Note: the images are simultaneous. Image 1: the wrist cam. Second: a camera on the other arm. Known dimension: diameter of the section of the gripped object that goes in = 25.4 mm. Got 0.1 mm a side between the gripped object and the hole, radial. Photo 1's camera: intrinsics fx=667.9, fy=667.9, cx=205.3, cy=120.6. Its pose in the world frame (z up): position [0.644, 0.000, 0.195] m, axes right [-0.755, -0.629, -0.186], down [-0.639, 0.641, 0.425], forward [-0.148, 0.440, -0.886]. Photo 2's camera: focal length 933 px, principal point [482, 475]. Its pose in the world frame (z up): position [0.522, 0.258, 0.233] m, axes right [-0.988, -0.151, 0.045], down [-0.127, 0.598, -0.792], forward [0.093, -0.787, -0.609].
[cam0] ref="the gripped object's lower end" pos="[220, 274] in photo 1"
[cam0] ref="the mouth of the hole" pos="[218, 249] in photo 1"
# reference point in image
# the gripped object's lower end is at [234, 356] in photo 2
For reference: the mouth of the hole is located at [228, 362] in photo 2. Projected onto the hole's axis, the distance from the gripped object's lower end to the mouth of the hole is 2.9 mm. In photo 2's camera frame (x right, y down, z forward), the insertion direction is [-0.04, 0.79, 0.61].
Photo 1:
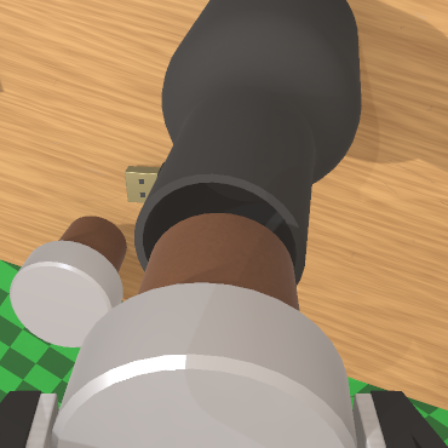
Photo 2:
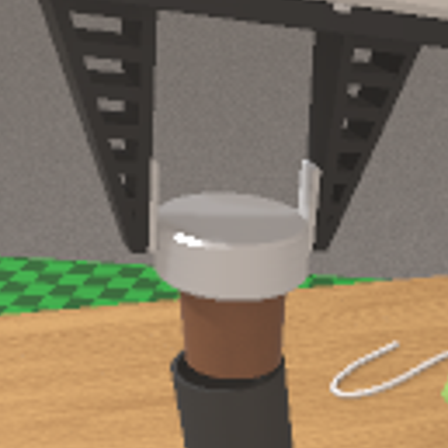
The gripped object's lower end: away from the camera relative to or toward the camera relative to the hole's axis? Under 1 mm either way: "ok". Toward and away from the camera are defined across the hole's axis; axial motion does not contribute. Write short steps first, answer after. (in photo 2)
Photo 2: leading end at [234, 356], hole at [228, 362]
Photo 1: leading end at [220, 274], hole at [218, 249]
Let g be the gap along the axis, d the offset away from photo 2's camera, and s the offset to the right in photo 2
s ≈ 1.6 mm
In photo 2 it looks 1.4 mm out along the axis: 0.86 g + 0.5 d = 1.4
In photo 1 it looks 3.6 mm out along the axis: 0.61 g - 0.79 d + 0.04 s = 3.6
Solving: g = 2.9 mm, d = -2.2 mm
So: toward

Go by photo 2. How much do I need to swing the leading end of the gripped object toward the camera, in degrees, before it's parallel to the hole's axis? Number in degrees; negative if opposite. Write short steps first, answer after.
Leading end at [234, 356]
30 mm back along its center line: [232, 243]
If it were straight, that would be at [219, 245]
The difference has a component of 1.6 px away from the camera
At about 1.76 px/mm, that's 1.6 / 1.76 = 0.9 mm
Its tail end leans asin(0.9 / 30) = 2° that way, so its leading end points toward the camera
So: -2

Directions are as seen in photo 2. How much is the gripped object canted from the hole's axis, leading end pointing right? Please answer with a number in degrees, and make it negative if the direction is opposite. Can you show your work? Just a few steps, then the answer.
Leading end at [234, 356]
30 mm back along its center line: [232, 243]
If it were straight, that would be at [219, 245]
The difference has a component of 13.5 px right
At about 4.37 px/mm, that's 13.5 / 4.37 = 3.1 mm
Its tail end leans asin(3.1 / 30) = 6° that way, so its leading end points left
So: -6

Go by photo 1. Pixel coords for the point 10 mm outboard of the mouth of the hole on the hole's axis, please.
[206, 289]

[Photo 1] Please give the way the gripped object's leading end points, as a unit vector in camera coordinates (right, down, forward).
[0.08, -0.43, 0.90]

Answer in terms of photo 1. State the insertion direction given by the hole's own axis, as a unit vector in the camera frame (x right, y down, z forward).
[0.19, -0.42, 0.89]

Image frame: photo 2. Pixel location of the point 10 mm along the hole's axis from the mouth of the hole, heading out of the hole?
[223, 328]

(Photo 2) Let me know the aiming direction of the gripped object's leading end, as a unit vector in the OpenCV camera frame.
[-0.14, 0.82, 0.56]

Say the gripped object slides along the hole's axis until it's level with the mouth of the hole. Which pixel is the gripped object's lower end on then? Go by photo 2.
[235, 366]

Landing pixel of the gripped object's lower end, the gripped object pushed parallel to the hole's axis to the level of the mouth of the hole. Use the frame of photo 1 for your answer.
[223, 263]

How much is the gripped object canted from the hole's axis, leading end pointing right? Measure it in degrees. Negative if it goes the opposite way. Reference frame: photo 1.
-6

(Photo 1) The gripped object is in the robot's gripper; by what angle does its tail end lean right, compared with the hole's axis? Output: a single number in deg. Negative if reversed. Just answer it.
6

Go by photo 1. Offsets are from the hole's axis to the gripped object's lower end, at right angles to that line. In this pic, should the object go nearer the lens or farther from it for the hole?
Nearer

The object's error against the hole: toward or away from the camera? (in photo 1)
Away
